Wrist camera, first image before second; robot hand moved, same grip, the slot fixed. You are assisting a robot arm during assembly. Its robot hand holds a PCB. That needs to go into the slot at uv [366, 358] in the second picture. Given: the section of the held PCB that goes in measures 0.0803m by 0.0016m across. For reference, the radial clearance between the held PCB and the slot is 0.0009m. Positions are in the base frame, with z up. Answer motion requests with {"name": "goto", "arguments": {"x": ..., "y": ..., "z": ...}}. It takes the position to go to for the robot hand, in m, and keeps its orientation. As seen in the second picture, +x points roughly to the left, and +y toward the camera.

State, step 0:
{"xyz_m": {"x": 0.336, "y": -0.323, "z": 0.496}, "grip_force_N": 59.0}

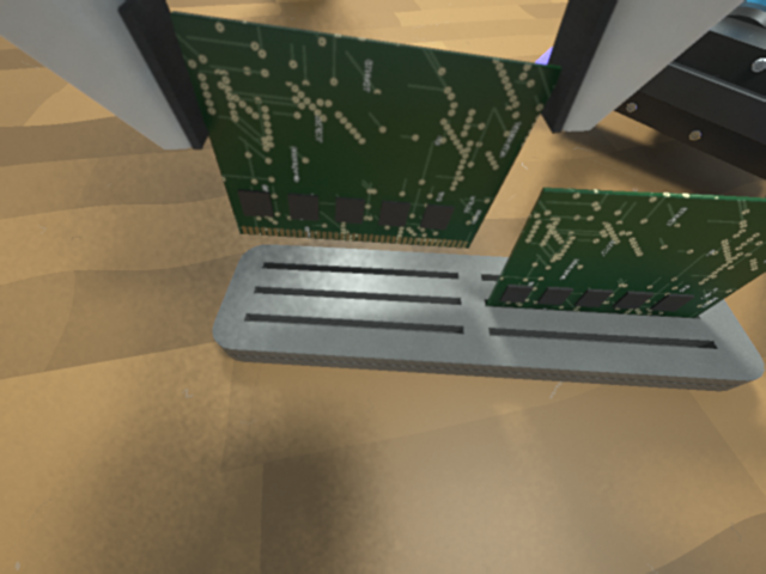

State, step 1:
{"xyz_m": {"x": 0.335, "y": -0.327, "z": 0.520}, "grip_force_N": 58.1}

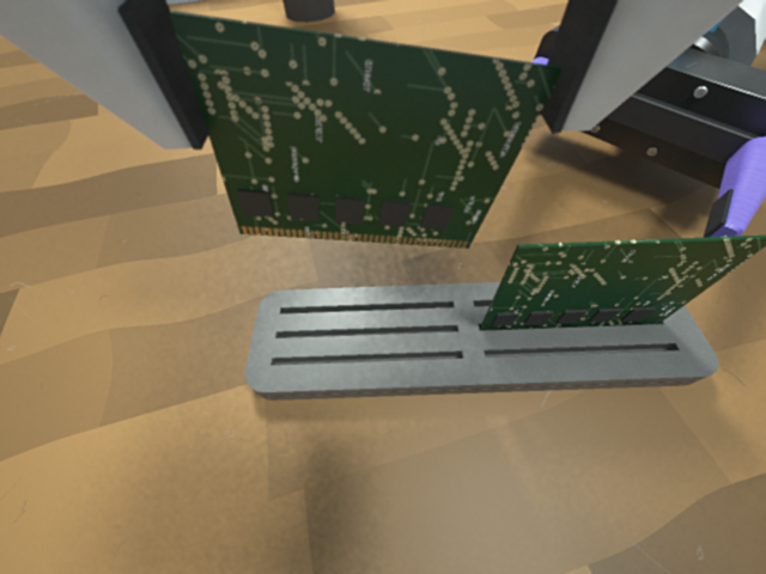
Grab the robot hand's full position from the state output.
{"x": 0.335, "y": -0.327, "z": 0.520}

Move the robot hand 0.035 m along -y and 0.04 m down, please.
{"name": "goto", "arguments": {"x": 0.335, "y": -0.362, "z": 0.480}}

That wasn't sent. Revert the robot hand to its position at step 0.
{"name": "goto", "arguments": {"x": 0.336, "y": -0.323, "z": 0.496}}

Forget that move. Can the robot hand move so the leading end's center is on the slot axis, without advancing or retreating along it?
{"name": "goto", "arguments": {"x": 0.335, "y": -0.303, "z": 0.520}}
